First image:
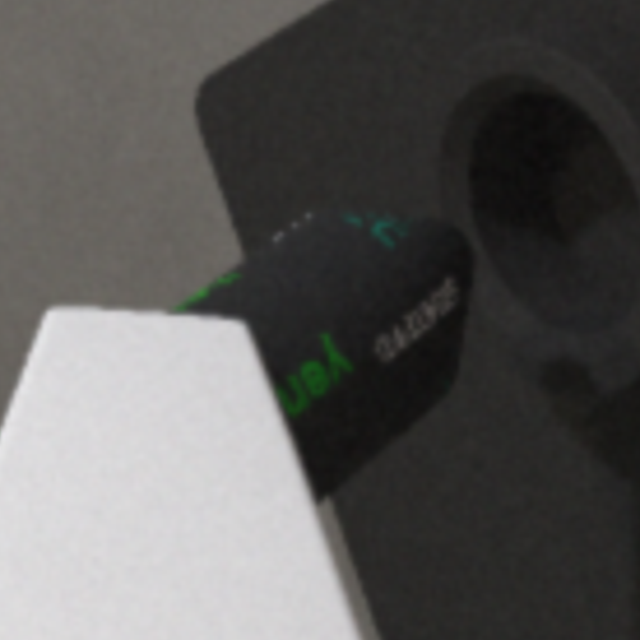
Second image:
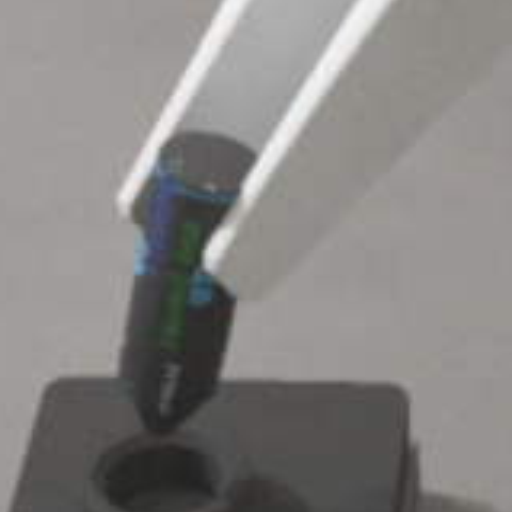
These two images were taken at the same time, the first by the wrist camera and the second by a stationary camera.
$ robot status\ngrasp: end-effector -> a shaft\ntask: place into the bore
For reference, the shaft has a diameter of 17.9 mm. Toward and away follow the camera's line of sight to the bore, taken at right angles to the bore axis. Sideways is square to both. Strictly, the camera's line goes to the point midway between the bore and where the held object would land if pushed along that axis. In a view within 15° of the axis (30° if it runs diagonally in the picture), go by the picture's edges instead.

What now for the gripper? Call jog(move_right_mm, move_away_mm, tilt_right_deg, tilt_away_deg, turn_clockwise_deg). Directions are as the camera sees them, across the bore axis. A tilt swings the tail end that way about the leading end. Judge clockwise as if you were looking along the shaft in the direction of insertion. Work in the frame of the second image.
jog(0.0, 0.3, -14, 0, 0)
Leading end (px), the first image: (448, 249)
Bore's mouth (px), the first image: (537, 218)
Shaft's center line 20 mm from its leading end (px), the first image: (296, 366)
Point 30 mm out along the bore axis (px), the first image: (270, 309)
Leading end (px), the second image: (158, 426)
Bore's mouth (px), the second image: (162, 472)
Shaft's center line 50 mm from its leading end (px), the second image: (207, 178)
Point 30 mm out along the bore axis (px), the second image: (149, 332)
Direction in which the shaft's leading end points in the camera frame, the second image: [-0.15, 0.70, 0.69]
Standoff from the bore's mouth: 10.5 mm
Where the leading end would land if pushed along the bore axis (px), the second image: (162, 473)
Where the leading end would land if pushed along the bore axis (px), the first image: (535, 219)
